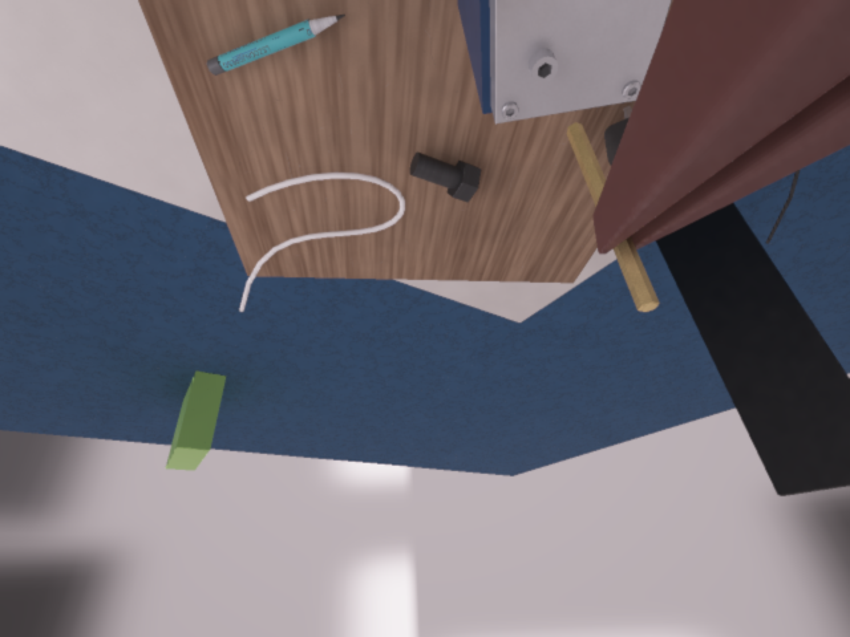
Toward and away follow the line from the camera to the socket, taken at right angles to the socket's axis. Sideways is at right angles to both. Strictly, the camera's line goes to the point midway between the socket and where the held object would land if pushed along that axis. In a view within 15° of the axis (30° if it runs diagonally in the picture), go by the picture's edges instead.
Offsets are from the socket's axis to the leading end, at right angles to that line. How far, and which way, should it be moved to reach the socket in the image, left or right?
1 mm left
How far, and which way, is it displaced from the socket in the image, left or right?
1 mm right
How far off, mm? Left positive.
-1 mm
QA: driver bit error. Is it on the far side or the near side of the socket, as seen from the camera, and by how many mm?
Near side, 1 mm
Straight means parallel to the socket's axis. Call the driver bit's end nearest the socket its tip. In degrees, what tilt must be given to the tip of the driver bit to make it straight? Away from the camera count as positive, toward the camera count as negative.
+5°
